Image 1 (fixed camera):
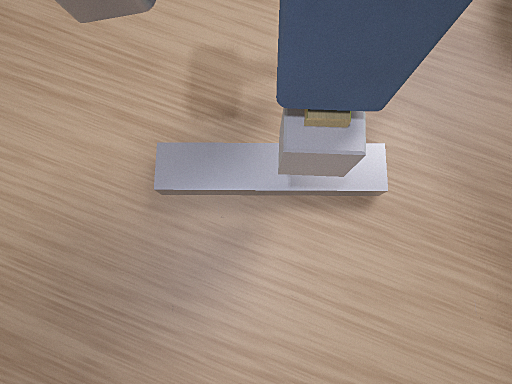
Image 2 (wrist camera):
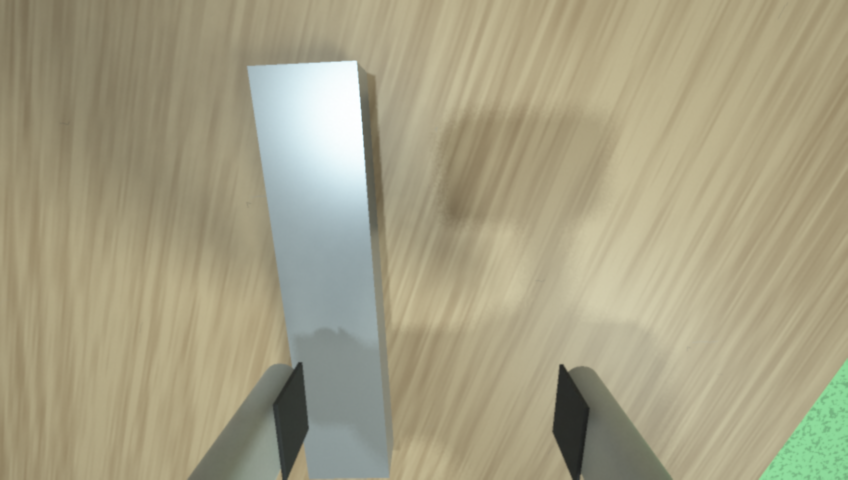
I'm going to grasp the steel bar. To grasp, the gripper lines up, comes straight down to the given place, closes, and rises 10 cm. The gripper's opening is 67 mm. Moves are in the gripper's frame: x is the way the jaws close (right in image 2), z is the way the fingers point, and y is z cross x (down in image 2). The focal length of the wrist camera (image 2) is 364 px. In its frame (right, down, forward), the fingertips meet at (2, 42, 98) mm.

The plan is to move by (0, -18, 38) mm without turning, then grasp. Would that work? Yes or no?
No

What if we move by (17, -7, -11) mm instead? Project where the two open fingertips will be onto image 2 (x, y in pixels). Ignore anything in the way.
(361, 402) and (646, 406)

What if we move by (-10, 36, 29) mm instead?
(312, 425) and (492, 427)

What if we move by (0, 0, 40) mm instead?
(341, 324) and (519, 325)

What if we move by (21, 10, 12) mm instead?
(387, 397) and (607, 400)

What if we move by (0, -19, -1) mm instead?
(298, 335) and (564, 337)
